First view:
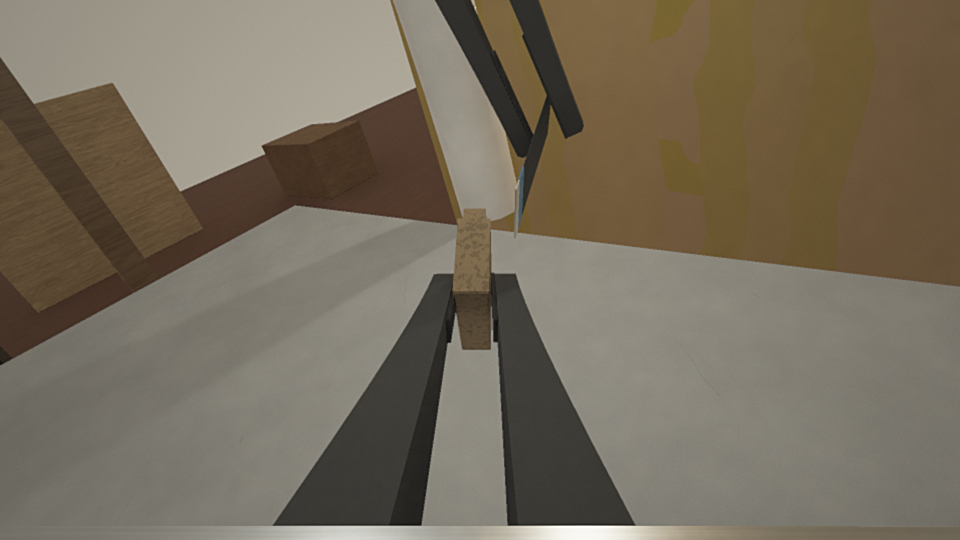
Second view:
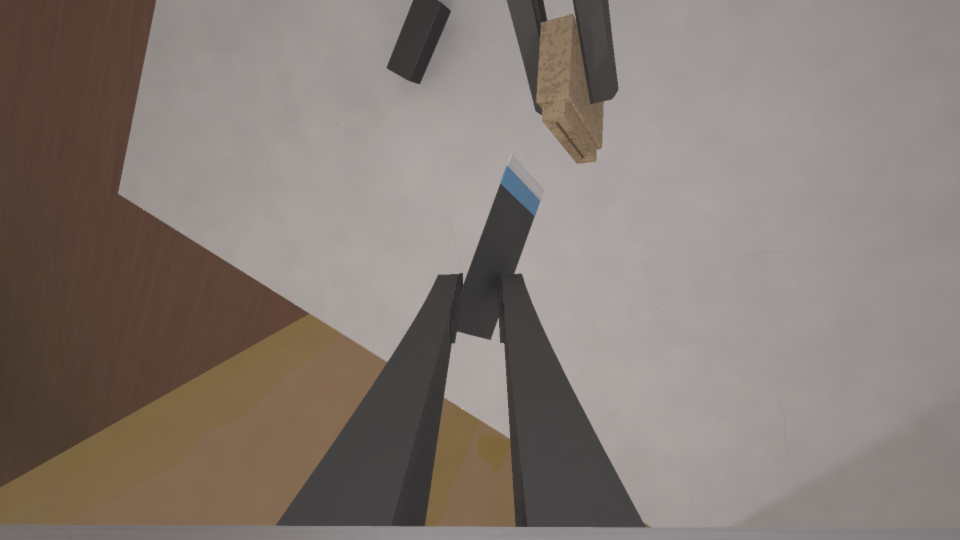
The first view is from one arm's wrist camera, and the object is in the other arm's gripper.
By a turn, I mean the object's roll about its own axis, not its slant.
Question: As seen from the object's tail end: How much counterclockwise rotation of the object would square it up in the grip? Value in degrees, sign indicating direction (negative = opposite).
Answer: -28
